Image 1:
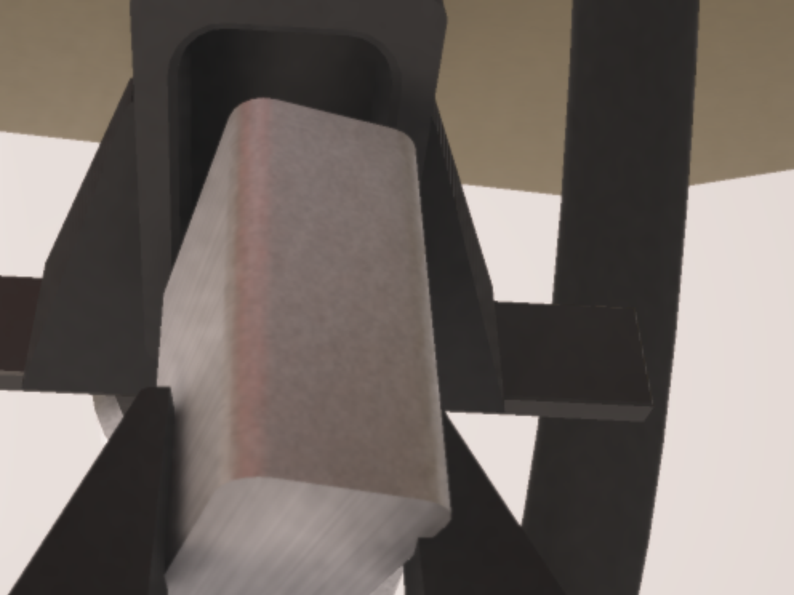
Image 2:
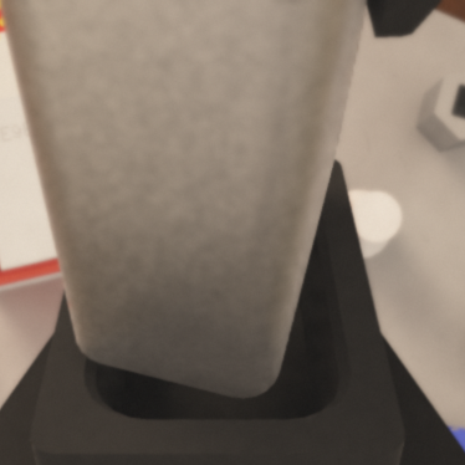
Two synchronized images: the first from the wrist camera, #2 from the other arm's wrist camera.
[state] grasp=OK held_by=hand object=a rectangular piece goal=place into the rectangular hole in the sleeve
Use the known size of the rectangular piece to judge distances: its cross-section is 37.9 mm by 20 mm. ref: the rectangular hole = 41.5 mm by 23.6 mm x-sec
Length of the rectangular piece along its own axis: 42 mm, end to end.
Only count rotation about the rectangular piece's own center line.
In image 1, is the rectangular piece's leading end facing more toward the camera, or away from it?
away

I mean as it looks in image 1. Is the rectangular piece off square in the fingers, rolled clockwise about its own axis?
yes

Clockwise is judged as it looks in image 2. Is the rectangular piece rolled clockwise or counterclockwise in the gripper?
clockwise

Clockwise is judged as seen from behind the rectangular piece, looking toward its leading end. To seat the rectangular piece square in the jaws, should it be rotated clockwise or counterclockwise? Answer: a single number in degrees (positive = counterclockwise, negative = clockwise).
18.2
